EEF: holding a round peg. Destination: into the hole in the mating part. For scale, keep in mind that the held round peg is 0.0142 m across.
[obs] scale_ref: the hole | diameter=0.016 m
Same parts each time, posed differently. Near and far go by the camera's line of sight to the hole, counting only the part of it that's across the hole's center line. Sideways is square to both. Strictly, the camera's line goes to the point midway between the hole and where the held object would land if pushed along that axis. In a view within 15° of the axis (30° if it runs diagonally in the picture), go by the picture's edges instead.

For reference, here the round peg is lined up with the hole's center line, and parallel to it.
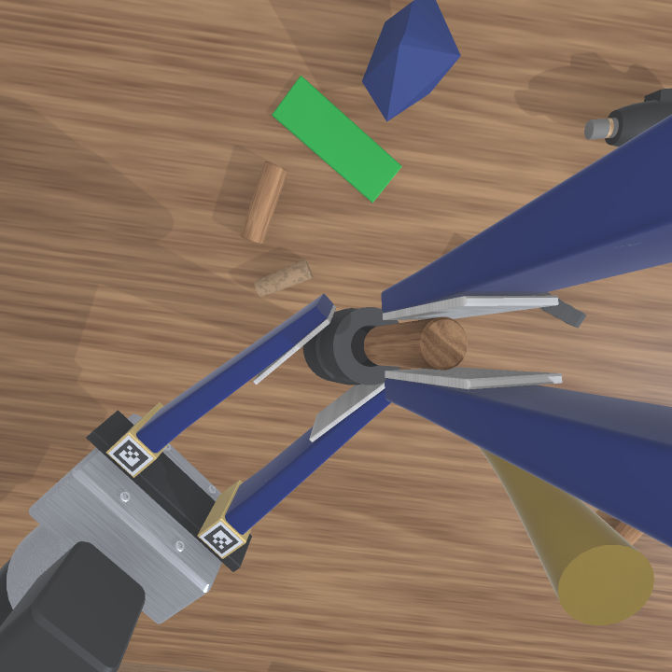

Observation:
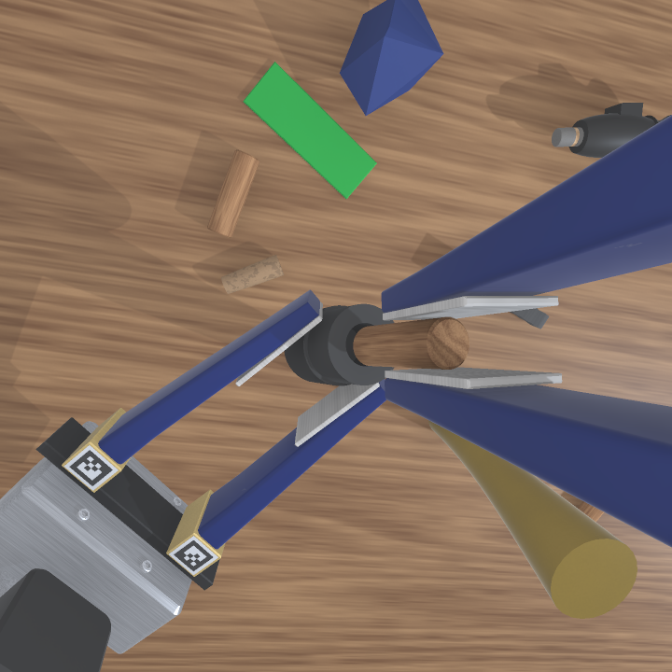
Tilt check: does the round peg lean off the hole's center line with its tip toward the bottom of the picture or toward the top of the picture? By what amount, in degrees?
0°
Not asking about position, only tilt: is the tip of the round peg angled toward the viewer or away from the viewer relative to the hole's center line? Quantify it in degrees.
0°
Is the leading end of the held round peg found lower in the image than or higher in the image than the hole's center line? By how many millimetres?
0.6 mm lower
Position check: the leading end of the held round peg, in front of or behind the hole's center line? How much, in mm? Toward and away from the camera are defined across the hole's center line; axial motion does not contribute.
0.6 mm in front
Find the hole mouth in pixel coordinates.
(365, 344)
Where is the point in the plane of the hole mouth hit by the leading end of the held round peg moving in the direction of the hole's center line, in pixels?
(364, 346)
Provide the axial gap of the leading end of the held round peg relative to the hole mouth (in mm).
4.6

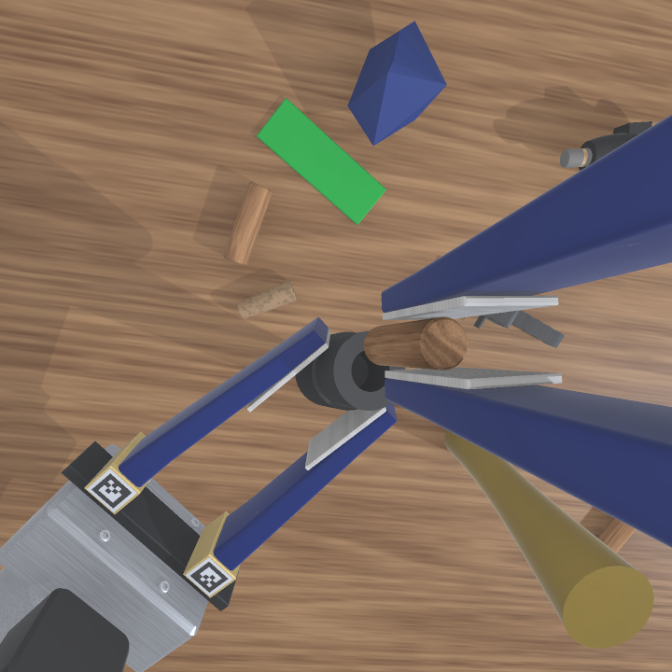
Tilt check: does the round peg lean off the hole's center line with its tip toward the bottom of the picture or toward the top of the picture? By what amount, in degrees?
2° up
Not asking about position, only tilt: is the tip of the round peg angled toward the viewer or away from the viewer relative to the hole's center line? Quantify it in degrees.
5° away
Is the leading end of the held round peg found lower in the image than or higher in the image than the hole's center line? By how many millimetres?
8.9 mm higher
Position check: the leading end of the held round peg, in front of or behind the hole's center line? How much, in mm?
0.8 mm behind
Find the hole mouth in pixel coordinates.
(370, 370)
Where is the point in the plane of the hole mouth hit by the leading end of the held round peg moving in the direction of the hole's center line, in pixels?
(371, 346)
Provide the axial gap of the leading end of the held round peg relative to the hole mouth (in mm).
8.9

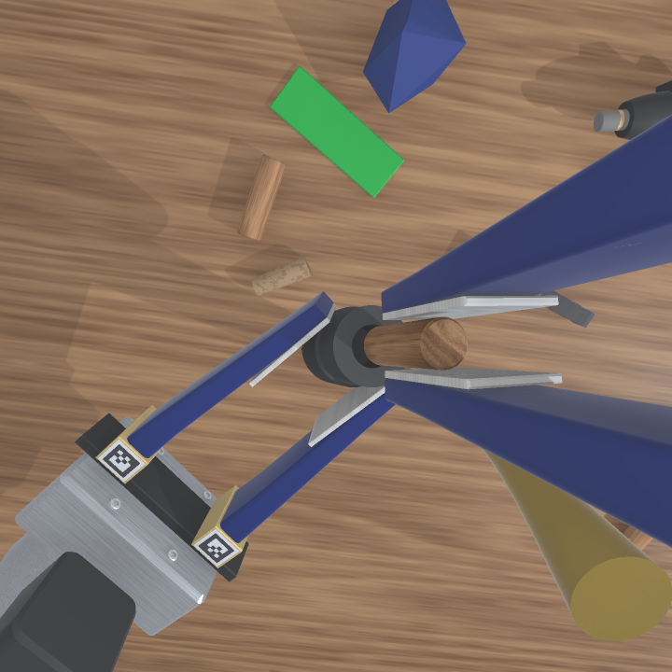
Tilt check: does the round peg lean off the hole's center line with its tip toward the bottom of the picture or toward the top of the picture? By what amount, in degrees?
0°
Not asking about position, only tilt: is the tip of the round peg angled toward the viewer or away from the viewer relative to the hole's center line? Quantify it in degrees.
0°
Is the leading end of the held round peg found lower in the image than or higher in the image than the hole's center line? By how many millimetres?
0.1 mm higher
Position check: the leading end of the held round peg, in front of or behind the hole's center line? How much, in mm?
2.5 mm behind
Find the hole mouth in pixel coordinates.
(372, 346)
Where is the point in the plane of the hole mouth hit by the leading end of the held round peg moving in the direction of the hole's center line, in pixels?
(379, 345)
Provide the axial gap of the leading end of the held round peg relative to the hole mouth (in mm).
2.5

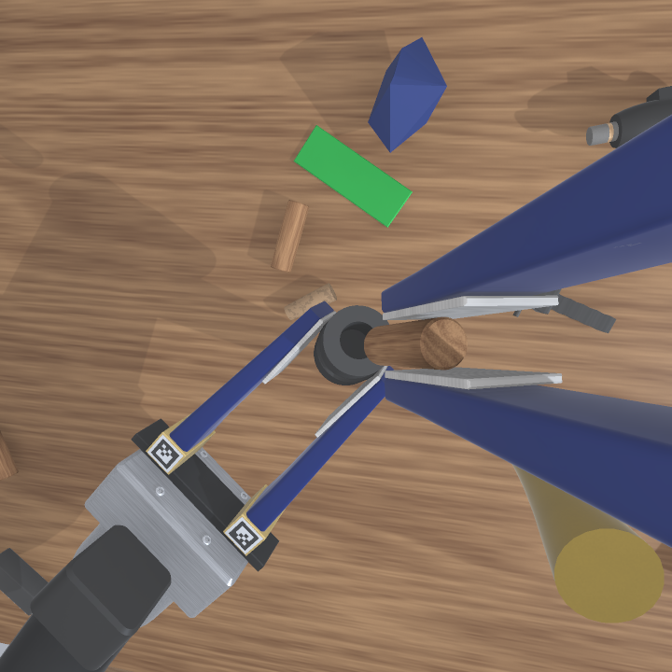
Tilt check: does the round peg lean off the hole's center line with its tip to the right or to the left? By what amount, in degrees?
11° left
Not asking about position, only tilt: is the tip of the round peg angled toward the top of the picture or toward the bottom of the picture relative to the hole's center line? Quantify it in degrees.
7° up
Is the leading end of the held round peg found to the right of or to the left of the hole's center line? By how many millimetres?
4.3 mm right
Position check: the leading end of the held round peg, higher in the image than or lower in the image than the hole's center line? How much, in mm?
5.8 mm lower
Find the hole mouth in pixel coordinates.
(358, 340)
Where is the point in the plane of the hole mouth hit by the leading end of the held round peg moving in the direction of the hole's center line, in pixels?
(369, 354)
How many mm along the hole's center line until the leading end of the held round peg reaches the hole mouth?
Unclear from nearly end-on: about 19 to 39 mm. A look from the side would help.

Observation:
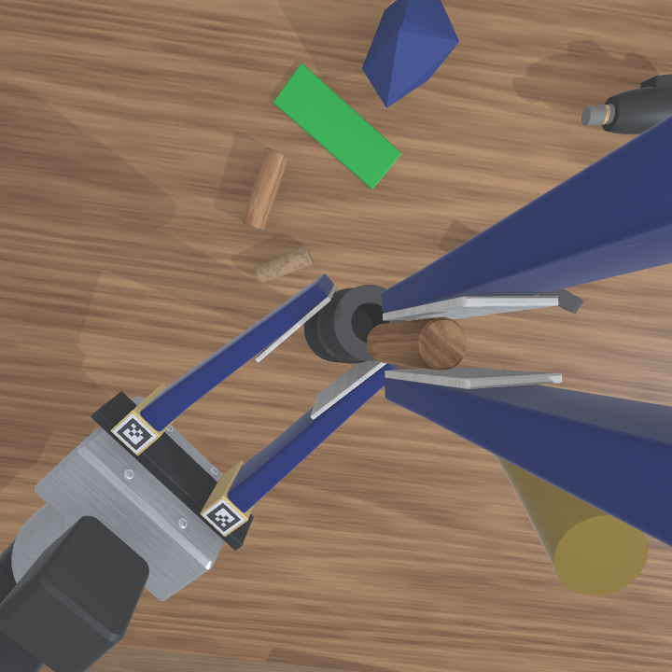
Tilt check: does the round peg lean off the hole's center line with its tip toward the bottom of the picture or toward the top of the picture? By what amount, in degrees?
1° up
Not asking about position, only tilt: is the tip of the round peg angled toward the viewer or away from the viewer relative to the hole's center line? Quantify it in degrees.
2° away
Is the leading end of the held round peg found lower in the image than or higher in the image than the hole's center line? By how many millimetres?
8.2 mm lower
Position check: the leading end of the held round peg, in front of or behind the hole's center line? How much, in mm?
0.9 mm in front
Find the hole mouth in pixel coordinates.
(370, 322)
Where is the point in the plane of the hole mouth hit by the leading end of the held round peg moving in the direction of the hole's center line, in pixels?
(370, 343)
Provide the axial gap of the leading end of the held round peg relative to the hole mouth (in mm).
14.1

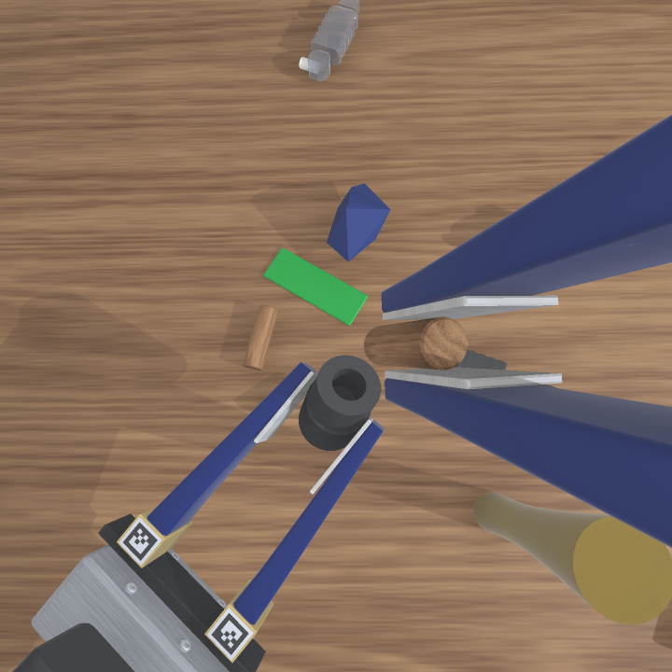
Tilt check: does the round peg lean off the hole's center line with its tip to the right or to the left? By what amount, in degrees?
18° left
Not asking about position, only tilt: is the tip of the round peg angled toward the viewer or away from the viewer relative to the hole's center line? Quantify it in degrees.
23° away
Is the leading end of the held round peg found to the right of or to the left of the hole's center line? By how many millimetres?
3.4 mm right
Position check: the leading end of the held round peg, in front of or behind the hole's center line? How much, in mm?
5.6 mm in front
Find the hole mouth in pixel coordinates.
(349, 384)
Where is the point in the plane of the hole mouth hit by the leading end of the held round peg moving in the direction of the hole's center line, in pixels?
(350, 397)
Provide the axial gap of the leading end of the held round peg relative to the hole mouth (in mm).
47.0

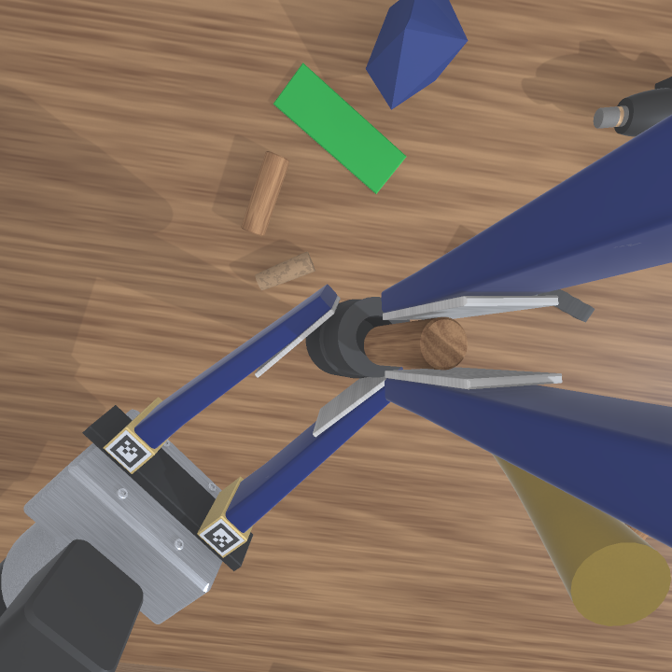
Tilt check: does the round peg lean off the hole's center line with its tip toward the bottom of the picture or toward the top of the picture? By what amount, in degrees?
0°
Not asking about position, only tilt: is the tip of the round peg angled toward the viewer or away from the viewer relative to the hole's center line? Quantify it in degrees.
0°
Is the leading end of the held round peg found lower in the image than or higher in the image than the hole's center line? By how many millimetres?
3.2 mm lower
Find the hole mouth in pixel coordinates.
(376, 337)
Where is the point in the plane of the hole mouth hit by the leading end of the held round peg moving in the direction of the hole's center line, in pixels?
(376, 345)
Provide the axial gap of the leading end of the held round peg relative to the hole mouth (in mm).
4.9
